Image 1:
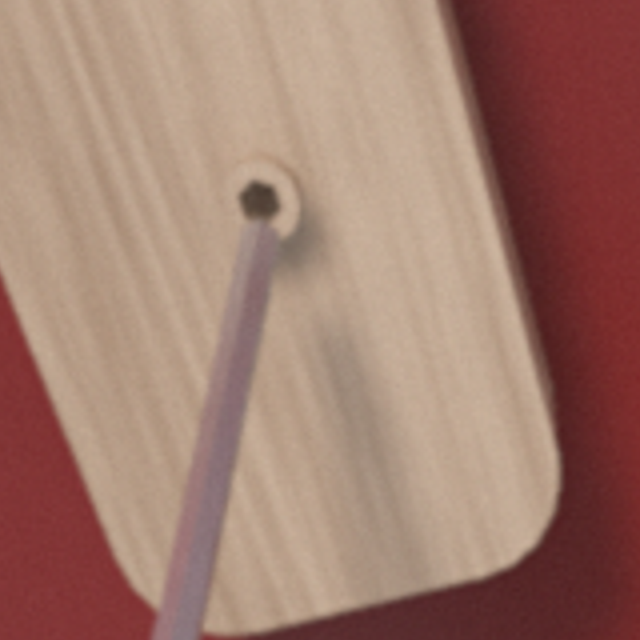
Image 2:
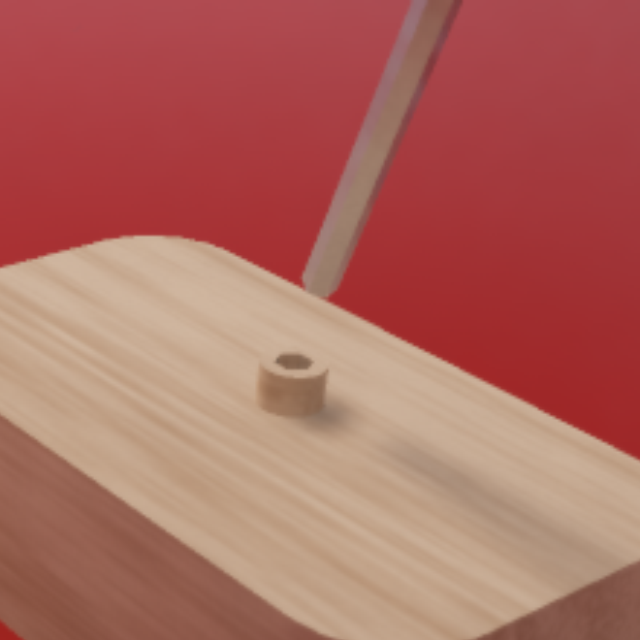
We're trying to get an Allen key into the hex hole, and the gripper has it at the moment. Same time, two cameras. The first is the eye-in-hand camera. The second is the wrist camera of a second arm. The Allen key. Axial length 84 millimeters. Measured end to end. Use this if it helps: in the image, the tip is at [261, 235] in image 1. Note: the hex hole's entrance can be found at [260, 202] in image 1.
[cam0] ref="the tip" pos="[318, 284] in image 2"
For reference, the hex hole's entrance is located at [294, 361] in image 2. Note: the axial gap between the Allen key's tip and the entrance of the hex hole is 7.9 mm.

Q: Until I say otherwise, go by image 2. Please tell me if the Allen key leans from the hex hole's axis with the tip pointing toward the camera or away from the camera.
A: away
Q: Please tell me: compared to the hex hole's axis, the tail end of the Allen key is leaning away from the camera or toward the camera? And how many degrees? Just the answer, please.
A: 28.5° toward
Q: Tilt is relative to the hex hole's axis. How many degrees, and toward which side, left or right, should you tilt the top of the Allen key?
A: 10.0 degrees, left
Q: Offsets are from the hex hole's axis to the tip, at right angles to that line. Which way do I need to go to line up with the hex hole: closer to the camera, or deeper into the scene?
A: Deeper into the scene.
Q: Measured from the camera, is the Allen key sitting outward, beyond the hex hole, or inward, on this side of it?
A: Inward
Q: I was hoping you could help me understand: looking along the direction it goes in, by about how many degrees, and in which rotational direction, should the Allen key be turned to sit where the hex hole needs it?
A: 19.2° counterclockwise
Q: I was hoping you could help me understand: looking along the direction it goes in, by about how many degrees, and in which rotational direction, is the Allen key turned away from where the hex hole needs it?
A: 19.2° clockwise
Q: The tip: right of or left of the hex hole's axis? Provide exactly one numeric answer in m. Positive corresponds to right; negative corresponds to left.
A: 0.001
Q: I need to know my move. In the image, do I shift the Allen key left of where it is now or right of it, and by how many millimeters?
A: Left of it, 1 mm
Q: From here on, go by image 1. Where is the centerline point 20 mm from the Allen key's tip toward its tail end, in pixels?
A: [224, 413]
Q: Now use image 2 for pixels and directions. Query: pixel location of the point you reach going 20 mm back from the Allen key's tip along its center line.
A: [385, 125]
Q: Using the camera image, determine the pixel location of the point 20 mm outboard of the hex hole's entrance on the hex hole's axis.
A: [320, 144]
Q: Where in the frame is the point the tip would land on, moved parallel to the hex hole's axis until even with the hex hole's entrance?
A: [308, 366]
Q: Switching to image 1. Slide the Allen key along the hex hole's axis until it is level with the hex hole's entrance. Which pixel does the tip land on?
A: [271, 219]
